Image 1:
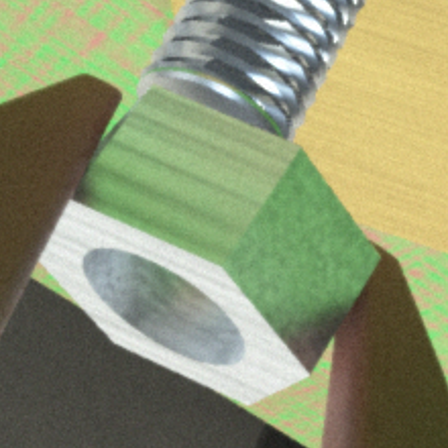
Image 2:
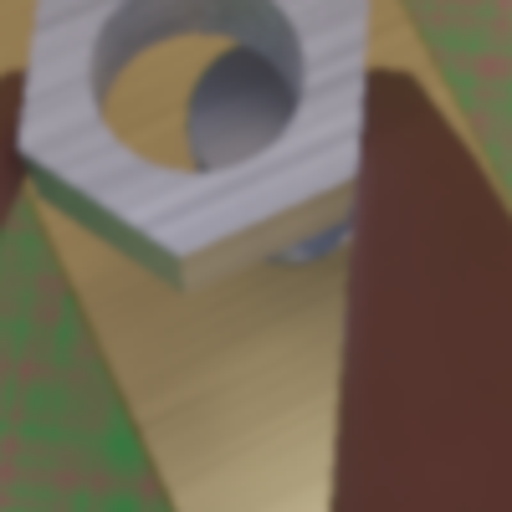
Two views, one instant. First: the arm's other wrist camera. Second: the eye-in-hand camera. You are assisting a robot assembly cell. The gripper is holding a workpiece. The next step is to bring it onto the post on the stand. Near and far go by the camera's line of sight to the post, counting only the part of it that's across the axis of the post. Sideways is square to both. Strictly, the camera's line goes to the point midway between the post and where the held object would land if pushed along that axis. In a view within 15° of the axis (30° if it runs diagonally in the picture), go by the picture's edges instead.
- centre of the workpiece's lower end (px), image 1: (240, 194)
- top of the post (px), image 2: (271, 114)
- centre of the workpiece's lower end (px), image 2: (201, 126)
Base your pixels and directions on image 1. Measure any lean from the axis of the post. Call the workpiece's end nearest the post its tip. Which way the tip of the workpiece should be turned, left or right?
It should be turned to the left.
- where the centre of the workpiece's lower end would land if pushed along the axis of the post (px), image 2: (209, 146)
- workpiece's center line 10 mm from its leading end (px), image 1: (184, 277)
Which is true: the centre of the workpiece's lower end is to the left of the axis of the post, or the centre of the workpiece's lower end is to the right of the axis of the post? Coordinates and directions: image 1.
right
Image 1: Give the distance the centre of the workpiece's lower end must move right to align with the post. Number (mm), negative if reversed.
-5.7
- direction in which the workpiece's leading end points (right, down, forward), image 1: [0.44, -0.75, 0.50]
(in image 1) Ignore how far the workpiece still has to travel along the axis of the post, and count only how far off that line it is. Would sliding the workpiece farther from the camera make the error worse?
No
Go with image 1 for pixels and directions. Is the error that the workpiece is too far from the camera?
No
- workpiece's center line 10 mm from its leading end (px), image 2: (199, 86)
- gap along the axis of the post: 5.8 mm
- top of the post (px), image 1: (207, 126)
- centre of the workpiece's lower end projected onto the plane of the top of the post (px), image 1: (266, 144)
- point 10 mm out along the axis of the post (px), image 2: (262, 76)
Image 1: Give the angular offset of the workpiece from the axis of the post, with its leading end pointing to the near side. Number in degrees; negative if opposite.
0
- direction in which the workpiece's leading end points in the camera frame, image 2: [-0.12, 0.33, 0.94]
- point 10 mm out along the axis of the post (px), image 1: (161, 210)
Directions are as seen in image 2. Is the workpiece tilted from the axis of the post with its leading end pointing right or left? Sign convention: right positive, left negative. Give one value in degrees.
-5
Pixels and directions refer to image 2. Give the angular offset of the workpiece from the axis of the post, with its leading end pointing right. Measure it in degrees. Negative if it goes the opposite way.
-5
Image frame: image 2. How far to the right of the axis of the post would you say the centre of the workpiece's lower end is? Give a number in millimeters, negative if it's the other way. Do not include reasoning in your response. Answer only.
-6.1
